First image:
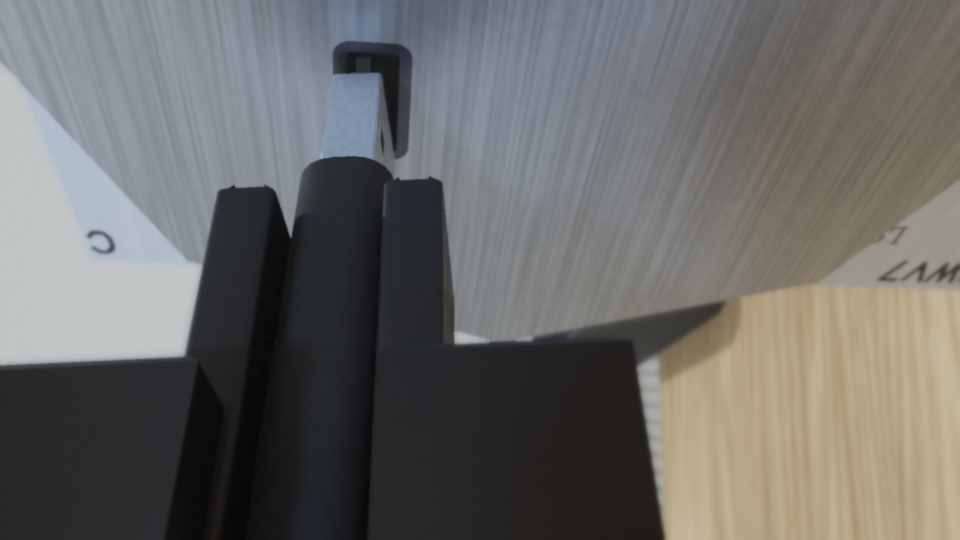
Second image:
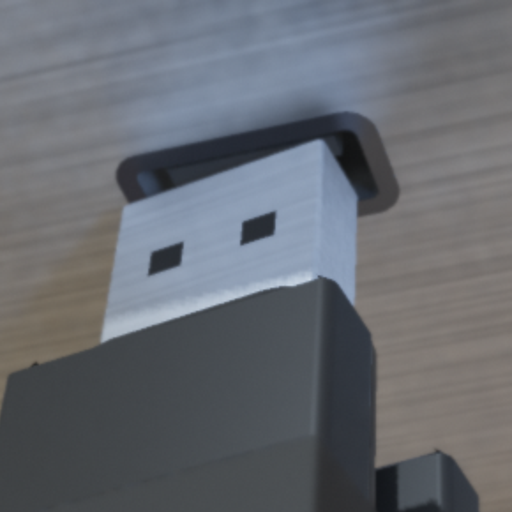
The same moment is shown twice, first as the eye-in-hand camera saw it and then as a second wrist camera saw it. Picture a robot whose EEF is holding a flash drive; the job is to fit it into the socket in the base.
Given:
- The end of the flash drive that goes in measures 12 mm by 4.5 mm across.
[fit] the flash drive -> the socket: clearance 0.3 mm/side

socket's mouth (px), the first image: [372, 104]
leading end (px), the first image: [365, 121]
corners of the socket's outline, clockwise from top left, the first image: [344, 50], [400, 54], [396, 151], [347, 149]
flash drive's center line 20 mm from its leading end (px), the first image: [349, 286]
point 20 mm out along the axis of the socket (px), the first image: [362, 267]
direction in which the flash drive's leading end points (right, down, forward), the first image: [-0.01, -0.78, 0.62]
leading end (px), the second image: [240, 200]
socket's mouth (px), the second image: [258, 184]
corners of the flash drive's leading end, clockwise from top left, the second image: [121, 204], [322, 135], [359, 196], [164, 261]
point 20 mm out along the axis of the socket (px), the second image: [229, 472]
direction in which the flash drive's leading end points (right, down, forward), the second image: [-0.04, -0.78, 0.63]
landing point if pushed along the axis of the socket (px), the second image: [242, 179]
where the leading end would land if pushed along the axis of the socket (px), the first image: [366, 109]
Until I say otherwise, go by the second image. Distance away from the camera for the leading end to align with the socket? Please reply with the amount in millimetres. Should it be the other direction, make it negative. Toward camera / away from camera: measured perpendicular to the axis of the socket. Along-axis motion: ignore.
+0.2
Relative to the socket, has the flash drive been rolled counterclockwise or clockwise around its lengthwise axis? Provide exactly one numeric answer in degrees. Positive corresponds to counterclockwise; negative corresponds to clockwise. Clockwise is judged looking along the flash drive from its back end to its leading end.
+8
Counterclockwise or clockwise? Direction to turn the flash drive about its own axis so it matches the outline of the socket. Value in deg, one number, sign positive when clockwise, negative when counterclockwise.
+8
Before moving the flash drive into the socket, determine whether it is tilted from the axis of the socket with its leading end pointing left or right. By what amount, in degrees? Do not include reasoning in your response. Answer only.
0 degrees
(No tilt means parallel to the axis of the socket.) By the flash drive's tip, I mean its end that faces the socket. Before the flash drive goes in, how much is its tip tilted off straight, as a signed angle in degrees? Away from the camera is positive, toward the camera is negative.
+2°
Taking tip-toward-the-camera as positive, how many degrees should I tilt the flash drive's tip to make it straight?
2 degrees
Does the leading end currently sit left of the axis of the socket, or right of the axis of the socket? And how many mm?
0.9 mm left
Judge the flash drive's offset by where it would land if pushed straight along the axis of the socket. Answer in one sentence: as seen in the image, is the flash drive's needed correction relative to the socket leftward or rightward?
Its needed correction is rightward.
